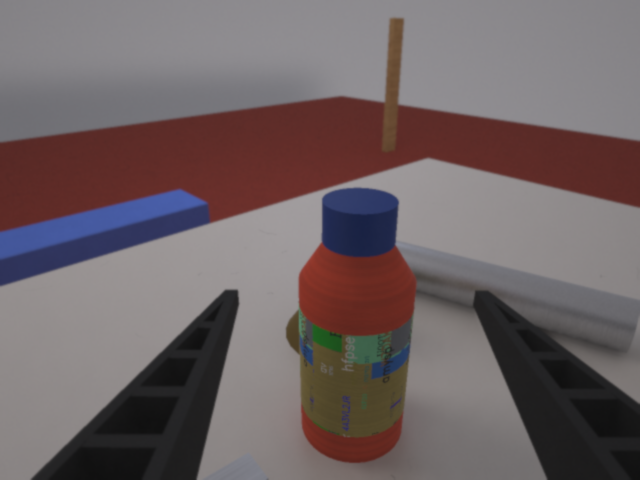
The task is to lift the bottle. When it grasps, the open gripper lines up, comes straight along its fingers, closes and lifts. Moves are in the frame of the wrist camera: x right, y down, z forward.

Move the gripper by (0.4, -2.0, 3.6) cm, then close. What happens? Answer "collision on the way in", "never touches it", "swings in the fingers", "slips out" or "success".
success

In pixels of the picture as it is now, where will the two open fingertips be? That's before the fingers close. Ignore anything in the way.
(267, 232) and (454, 232)

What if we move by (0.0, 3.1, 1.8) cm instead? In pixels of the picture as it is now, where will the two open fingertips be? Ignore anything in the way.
(248, 381) and (456, 382)

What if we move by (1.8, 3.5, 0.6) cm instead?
(298, 408) and (524, 409)

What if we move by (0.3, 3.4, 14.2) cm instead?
(284, 324) and (400, 324)

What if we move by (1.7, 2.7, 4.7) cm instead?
(302, 349) and (478, 349)

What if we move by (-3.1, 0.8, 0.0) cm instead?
(136, 324) and (371, 325)

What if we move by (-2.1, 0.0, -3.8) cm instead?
(111, 318) and (437, 319)
